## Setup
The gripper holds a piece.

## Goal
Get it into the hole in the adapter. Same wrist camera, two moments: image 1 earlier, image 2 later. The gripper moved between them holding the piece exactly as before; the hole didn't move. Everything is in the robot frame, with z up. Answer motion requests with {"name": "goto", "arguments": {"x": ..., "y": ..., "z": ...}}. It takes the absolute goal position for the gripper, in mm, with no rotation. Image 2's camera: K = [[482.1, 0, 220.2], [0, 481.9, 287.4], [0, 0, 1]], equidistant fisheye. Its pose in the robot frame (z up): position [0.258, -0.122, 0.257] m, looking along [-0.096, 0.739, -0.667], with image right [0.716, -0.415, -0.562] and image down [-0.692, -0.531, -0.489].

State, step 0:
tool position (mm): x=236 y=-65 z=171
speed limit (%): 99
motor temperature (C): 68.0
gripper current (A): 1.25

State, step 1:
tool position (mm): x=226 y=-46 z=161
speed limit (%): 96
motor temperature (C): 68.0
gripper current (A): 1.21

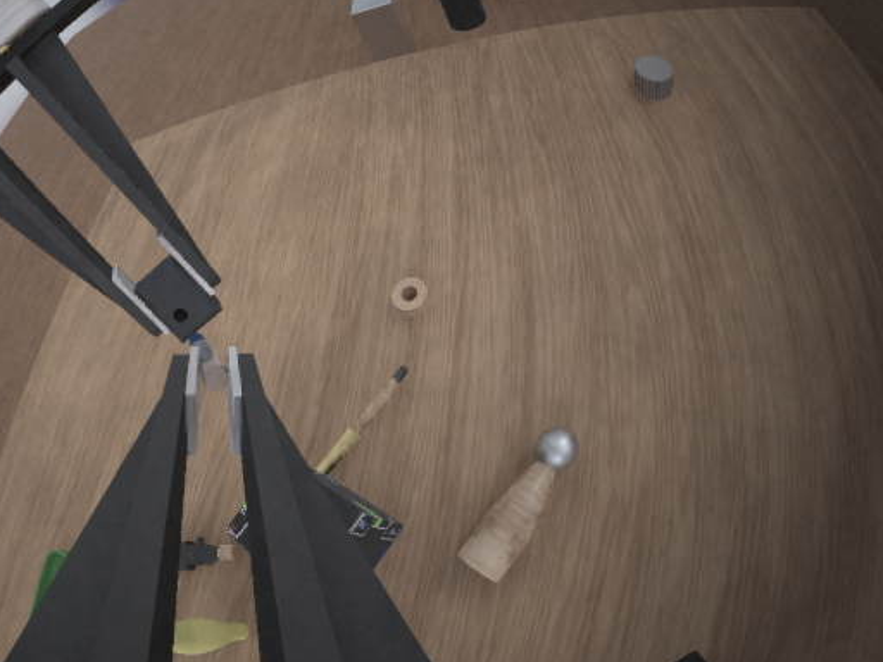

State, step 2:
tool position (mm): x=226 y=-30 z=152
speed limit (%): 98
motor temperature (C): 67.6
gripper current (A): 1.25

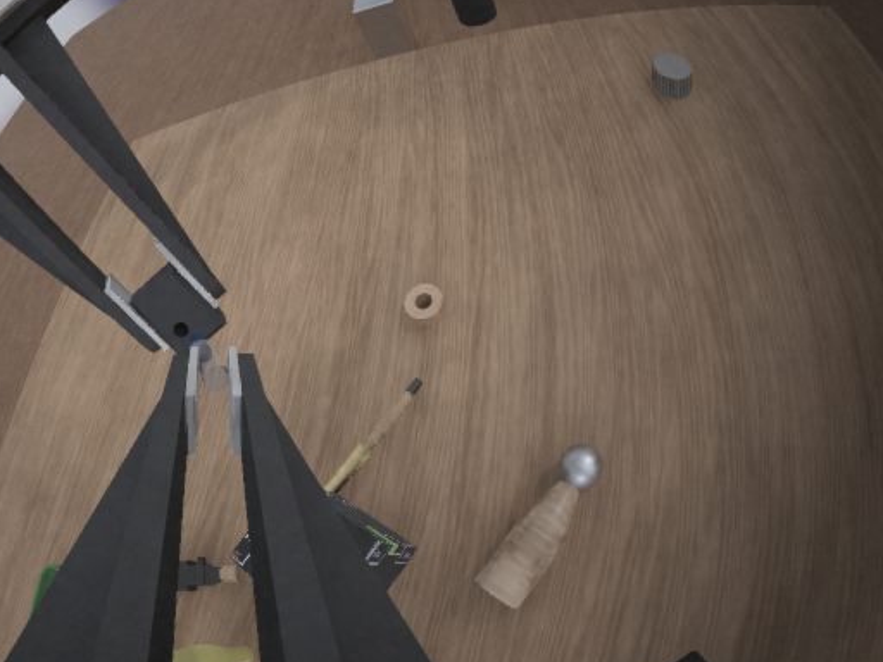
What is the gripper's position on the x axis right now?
226 mm
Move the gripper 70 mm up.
{"name": "goto", "arguments": {"x": 226, "y": -30, "z": 222}}
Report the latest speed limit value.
98%
